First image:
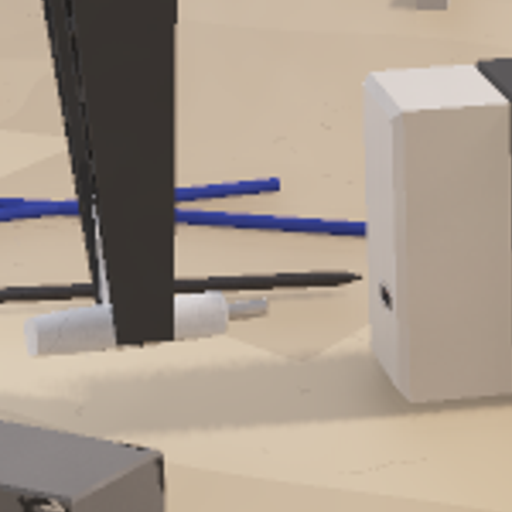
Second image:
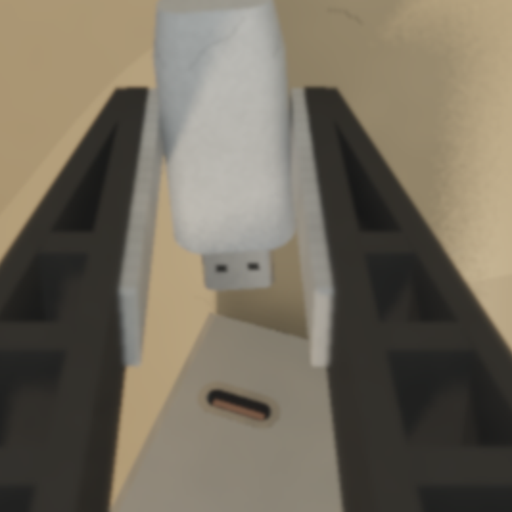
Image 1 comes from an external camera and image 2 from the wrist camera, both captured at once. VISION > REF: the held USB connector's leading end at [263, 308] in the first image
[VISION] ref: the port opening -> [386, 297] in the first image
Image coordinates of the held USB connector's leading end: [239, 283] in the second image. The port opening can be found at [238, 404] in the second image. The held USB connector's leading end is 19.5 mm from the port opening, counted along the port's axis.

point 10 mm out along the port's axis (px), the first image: [323, 302]
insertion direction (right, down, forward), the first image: [0.97, -0.07, 0.23]
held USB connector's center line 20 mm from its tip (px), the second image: [226, 135]
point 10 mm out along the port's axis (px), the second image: [239, 344]
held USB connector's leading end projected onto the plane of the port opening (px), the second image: [238, 404]
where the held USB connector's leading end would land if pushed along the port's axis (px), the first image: [386, 297]
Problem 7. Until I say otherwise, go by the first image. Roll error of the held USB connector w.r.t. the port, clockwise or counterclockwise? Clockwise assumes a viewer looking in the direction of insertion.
counterclockwise
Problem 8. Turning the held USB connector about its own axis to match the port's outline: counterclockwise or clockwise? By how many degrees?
20.0° clockwise
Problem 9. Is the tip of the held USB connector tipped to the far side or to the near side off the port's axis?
far side
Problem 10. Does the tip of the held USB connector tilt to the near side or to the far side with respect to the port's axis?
far side
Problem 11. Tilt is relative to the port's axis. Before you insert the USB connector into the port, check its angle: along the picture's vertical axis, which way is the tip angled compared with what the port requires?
Up
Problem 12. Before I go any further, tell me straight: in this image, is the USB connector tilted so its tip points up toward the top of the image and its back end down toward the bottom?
Yes
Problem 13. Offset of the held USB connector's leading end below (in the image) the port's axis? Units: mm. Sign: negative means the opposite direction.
0
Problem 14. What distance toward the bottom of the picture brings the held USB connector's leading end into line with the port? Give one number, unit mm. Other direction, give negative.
0
